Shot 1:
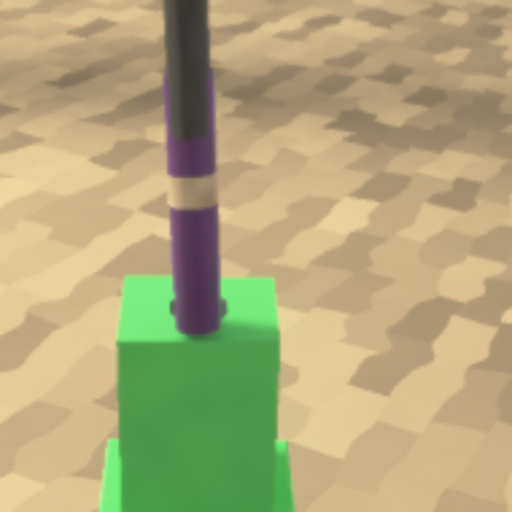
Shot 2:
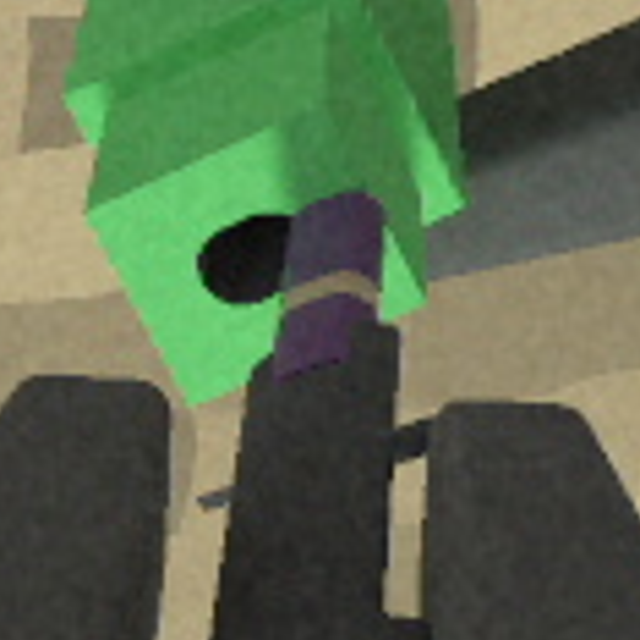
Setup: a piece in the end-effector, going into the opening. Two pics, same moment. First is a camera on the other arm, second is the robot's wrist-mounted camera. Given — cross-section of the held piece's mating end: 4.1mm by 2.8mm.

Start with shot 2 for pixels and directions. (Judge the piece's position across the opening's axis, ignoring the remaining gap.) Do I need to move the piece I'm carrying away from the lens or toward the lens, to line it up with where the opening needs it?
I need to move it away from the lens.
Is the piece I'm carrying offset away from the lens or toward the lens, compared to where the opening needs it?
It's offset toward the lens.
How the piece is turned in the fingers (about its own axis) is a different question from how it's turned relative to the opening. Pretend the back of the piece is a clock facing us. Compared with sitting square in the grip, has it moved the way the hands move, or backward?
It has moved backward, 26°.
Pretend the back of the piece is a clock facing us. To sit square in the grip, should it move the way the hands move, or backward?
It should move the way the hands move, 26°.
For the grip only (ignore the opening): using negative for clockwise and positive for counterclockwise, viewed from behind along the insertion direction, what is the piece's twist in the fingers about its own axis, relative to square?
26°
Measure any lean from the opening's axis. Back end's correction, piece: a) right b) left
a
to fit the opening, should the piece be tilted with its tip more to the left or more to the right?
left
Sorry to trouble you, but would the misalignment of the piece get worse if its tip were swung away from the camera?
No
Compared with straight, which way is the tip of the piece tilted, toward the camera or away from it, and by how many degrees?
Toward the camera, 4°
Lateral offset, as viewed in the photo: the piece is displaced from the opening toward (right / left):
Right
